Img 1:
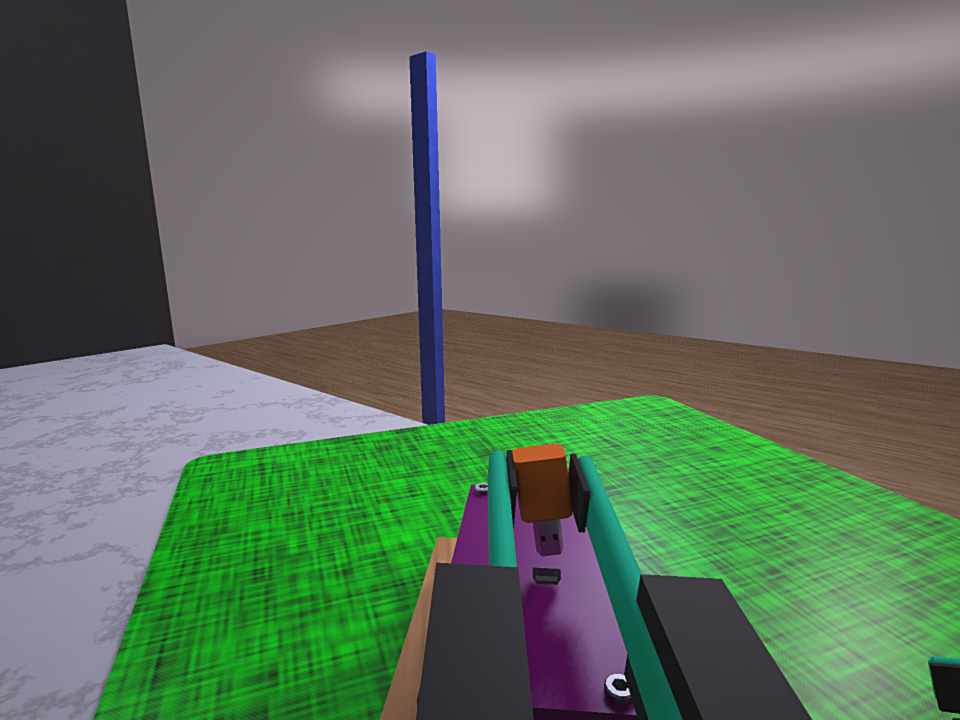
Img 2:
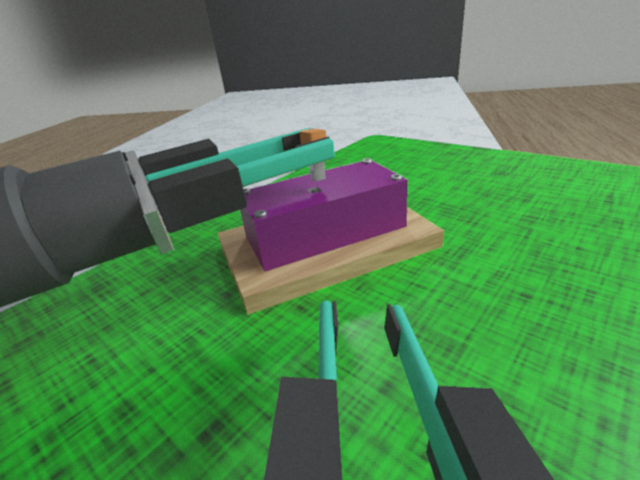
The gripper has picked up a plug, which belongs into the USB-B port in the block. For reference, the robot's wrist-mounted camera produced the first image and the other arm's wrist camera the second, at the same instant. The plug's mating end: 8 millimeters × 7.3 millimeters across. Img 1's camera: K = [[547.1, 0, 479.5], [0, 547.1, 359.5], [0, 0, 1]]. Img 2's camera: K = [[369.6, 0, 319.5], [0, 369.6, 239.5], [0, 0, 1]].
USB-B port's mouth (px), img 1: (546, 576)
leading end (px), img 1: (549, 549)
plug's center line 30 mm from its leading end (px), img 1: (538, 453)
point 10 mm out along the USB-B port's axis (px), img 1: (547, 545)
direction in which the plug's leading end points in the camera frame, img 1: [0.13, 0.98, 0.16]
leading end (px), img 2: (317, 179)
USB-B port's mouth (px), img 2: (314, 190)
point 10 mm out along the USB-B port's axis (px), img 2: (313, 175)
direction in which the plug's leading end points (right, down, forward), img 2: [0.09, 0.91, 0.39]
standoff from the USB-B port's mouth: 7 mm
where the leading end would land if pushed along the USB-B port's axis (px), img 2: (318, 189)
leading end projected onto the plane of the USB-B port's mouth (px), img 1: (549, 571)
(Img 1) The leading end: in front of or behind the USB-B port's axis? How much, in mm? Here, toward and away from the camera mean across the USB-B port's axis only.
behind, 2 mm
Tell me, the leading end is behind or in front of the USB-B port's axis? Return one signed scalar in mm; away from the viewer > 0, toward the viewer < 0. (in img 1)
2
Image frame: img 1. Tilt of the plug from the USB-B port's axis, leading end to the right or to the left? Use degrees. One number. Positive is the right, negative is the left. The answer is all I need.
7
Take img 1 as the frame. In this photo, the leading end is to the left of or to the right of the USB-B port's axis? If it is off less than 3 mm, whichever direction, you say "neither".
neither
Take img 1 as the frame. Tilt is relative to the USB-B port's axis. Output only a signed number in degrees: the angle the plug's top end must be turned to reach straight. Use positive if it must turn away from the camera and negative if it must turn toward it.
-3
